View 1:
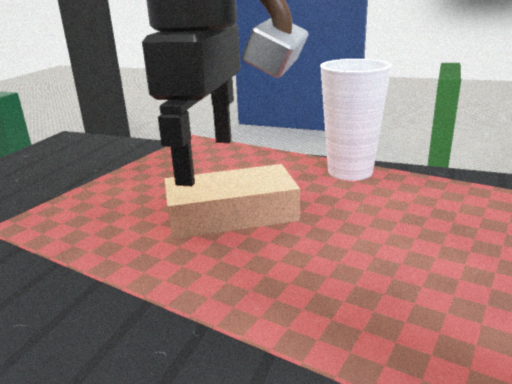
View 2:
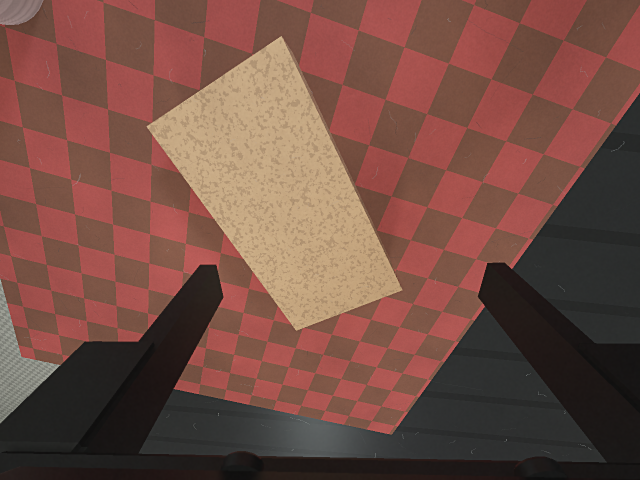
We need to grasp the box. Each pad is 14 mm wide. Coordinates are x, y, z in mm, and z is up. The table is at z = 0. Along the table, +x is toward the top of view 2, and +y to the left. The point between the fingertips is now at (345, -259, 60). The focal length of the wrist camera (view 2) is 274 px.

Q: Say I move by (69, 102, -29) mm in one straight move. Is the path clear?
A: No

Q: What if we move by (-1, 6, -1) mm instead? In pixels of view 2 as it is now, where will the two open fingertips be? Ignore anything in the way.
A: (205, 279) and (460, 278)

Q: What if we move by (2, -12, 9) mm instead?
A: (247, 292) and (536, 292)
